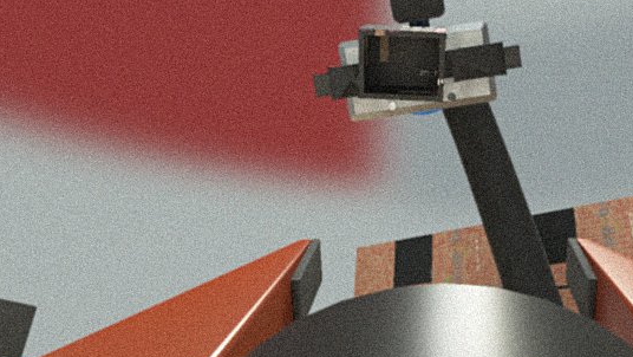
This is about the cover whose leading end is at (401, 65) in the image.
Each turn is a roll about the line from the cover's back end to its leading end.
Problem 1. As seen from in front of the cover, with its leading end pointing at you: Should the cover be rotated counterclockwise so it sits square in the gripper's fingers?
Yes
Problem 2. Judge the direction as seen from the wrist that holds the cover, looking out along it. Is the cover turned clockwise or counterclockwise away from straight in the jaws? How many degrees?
Counterclockwise, 11.2 degrees
